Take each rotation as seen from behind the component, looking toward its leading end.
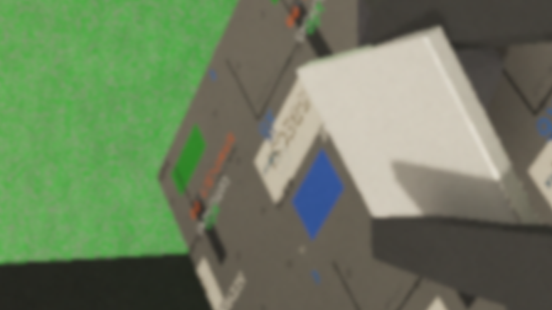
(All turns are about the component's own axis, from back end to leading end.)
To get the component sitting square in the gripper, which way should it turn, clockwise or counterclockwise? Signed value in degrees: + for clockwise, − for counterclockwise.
29
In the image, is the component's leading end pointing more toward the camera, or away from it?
away
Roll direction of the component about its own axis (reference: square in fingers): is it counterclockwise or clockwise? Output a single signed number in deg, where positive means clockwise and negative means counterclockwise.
-29
